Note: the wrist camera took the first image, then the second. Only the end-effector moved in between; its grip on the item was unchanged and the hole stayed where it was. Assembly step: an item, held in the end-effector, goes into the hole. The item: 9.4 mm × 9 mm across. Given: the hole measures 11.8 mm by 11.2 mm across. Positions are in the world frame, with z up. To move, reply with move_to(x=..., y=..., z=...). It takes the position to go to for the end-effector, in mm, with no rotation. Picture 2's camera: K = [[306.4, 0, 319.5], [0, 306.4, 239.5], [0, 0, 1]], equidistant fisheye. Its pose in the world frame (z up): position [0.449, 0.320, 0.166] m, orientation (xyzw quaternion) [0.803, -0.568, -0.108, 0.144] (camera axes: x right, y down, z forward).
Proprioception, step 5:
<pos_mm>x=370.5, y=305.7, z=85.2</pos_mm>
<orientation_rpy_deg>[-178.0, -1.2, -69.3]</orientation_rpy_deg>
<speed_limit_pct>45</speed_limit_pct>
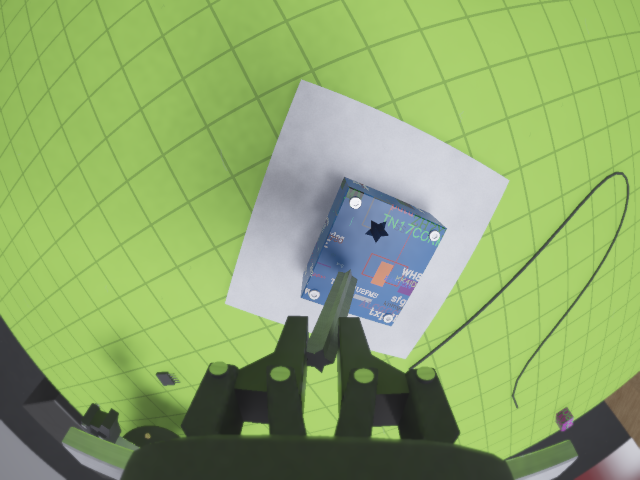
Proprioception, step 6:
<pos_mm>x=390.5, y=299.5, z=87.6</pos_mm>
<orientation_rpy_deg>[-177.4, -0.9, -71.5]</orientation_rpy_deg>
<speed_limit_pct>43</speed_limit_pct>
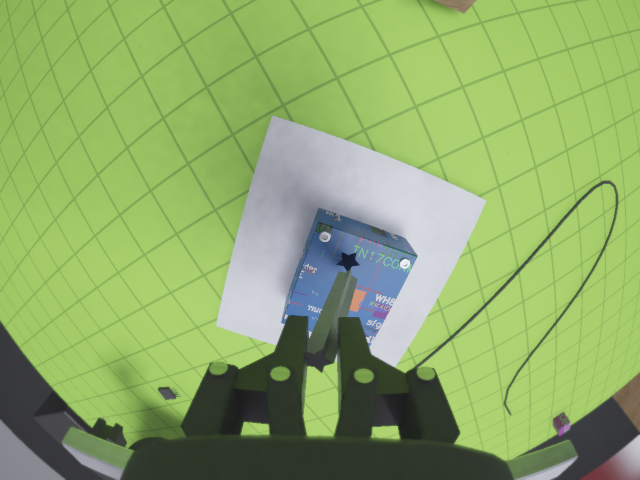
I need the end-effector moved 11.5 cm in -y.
move_to(x=390.5, y=184.5, z=87.6)
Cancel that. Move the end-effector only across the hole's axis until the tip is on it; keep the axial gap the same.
move_to(x=394.2, y=299.4, z=87.6)
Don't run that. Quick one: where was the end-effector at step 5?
x=370.5, y=305.7, z=85.2
